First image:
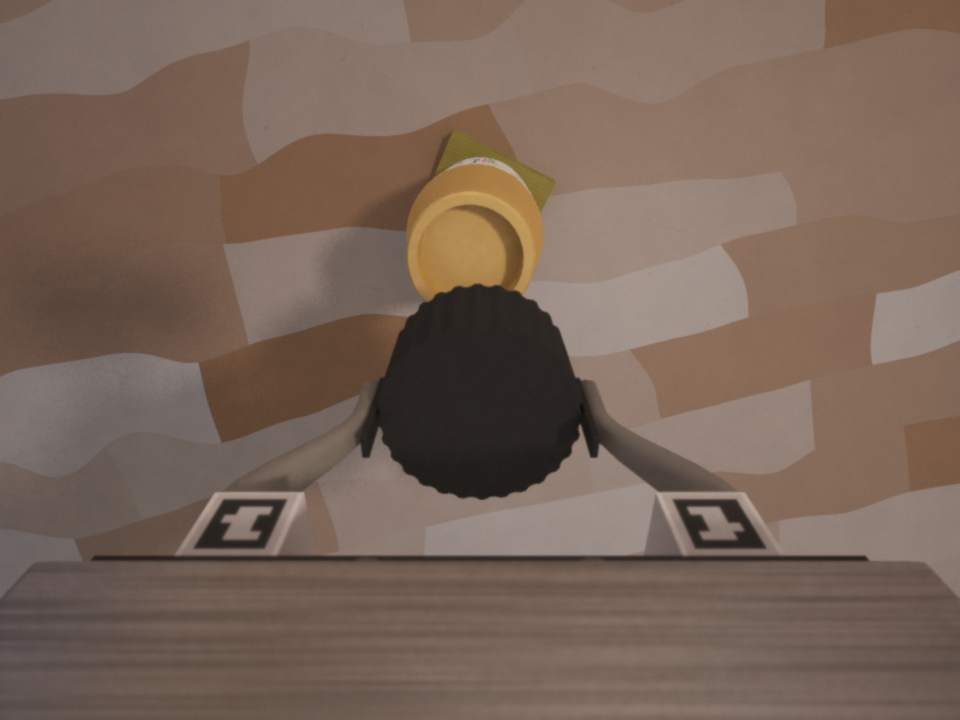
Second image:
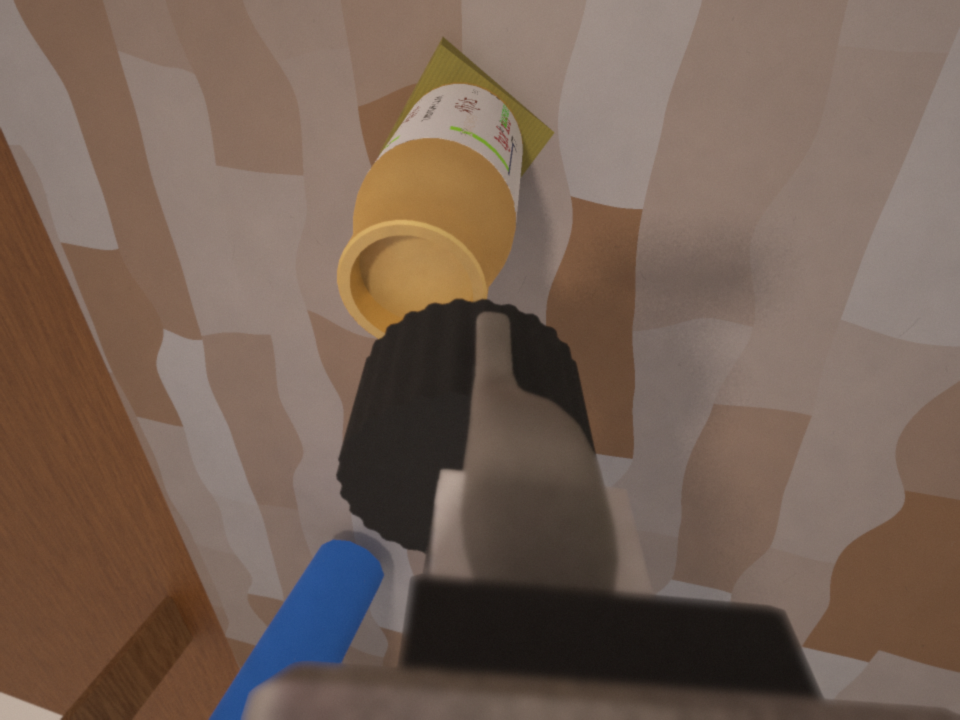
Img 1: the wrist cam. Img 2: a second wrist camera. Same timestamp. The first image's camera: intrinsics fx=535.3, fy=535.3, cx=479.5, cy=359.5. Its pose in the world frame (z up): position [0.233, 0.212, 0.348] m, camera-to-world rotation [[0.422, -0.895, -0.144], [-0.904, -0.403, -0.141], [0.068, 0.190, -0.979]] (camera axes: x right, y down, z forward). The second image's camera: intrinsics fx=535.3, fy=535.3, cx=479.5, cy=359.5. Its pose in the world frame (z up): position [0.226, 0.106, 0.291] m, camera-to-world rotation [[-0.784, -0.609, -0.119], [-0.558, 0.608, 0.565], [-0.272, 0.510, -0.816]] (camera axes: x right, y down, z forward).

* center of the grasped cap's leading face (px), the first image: (479, 365)
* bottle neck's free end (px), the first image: (470, 259)
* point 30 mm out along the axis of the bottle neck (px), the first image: (466, 279)
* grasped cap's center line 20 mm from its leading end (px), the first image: (479, 399)
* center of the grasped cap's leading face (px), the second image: (471, 389)
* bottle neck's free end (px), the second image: (411, 292)
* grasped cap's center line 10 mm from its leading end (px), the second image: (470, 417)
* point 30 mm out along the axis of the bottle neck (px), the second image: (390, 350)
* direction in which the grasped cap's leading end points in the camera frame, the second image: [0.01, -0.62, 0.78]
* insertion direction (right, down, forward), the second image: [0.09, -0.63, 0.77]
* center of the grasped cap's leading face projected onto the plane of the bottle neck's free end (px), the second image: (485, 293)
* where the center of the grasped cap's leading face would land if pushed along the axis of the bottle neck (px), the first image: (483, 320)

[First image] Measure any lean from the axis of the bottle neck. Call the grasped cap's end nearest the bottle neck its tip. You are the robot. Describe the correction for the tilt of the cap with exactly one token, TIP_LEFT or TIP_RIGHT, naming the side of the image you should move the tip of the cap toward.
TIP_RIGHT

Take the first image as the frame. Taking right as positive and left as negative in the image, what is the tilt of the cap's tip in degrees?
-2°

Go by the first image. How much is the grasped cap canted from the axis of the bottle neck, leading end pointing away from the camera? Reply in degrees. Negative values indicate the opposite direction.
-4

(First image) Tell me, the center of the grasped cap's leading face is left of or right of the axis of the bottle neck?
right

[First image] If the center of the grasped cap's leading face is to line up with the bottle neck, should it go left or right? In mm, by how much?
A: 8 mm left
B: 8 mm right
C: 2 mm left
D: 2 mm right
A

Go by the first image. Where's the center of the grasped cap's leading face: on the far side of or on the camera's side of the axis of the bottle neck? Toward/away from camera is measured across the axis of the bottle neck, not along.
far side

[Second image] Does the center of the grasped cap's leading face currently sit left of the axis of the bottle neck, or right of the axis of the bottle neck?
right

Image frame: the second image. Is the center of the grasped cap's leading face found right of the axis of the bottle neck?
yes
